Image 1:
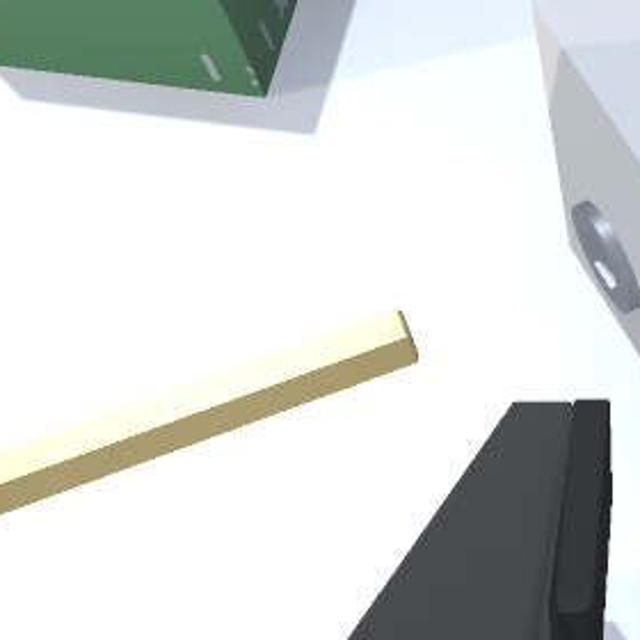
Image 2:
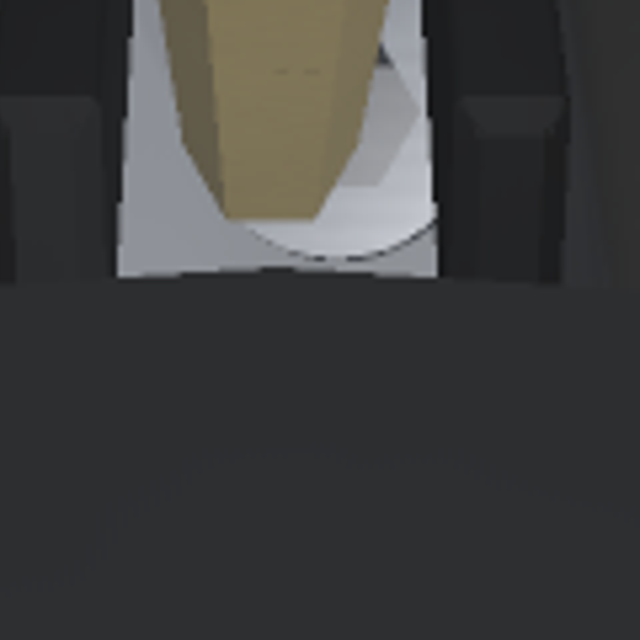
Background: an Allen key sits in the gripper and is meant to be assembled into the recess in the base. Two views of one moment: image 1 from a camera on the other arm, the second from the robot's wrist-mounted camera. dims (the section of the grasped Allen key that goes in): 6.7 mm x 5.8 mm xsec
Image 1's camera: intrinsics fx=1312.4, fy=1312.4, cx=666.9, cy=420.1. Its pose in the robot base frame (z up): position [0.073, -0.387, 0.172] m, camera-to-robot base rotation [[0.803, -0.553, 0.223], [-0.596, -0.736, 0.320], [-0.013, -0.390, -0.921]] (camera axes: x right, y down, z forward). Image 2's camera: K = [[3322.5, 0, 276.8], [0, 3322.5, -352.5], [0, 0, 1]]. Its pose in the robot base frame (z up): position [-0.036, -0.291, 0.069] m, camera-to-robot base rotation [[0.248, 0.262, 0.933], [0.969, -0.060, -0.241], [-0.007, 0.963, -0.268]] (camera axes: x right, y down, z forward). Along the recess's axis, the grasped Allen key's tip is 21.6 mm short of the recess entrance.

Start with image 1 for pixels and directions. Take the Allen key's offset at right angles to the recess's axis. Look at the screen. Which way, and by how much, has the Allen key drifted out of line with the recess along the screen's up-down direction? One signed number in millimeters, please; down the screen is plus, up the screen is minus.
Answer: -2 mm
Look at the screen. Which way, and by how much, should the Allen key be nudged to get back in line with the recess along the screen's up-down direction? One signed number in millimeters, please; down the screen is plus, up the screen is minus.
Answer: +2 mm
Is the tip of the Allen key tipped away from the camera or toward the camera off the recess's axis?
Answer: toward
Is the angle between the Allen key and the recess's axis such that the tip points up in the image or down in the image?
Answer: down
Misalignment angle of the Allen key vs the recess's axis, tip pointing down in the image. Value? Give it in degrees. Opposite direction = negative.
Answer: 6.8
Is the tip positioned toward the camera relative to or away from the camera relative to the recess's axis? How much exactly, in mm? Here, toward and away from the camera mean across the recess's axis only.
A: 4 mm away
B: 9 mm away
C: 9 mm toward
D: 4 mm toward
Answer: D
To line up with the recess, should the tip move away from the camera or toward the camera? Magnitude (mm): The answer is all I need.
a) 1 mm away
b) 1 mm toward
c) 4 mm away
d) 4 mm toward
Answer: c
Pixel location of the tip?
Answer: [410, 334]
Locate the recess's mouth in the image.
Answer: [600, 260]
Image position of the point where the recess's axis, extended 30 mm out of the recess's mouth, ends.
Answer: [345, 389]
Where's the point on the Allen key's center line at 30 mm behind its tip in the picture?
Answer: [120, 439]
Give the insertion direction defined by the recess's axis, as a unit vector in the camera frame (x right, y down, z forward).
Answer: [0.87, -0.46, 0.19]
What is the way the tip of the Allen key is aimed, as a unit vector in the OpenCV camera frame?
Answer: [0.93, -0.35, 0.13]
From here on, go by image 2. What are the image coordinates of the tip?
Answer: [270, 145]
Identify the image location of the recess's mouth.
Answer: [336, 112]
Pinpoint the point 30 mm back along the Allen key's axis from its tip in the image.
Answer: [273, 7]
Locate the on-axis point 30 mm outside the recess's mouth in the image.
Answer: [237, 0]
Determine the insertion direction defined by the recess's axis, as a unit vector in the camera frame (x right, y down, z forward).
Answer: [0.14, 0.27, 0.95]
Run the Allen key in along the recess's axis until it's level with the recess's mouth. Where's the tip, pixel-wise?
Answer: [337, 206]
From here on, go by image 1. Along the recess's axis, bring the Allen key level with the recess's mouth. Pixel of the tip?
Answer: [597, 240]
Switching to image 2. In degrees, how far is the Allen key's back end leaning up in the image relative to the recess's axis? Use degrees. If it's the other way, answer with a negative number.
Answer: 0.5
